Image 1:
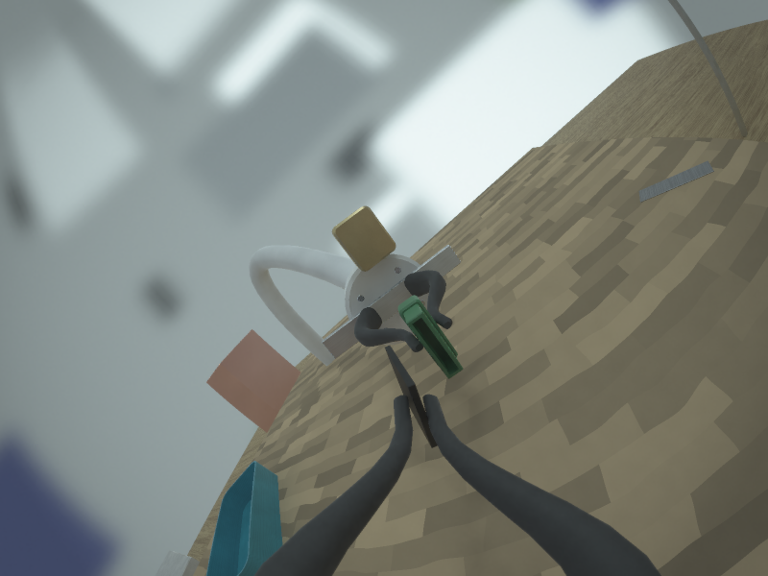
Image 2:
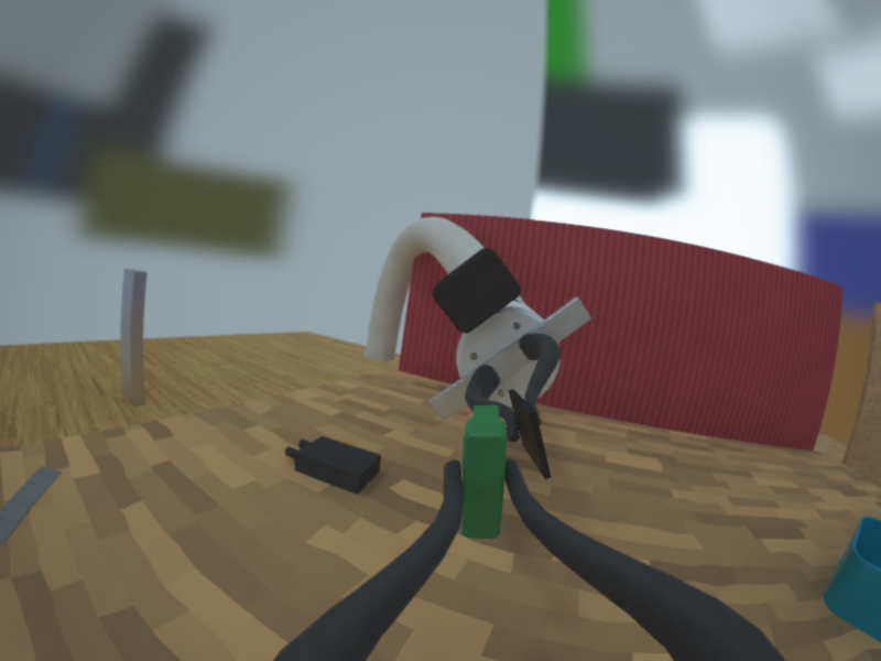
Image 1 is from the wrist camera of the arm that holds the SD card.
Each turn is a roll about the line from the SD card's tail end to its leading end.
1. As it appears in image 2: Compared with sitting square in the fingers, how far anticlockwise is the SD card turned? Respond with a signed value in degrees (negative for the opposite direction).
-20

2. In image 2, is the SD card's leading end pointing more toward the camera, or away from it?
Toward

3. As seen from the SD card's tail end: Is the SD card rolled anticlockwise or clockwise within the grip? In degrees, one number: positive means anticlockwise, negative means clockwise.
20

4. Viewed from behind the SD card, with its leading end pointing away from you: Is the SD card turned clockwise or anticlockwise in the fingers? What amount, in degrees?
Anticlockwise, 20 degrees

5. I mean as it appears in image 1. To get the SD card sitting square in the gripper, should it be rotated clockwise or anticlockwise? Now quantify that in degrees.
Clockwise, 20 degrees
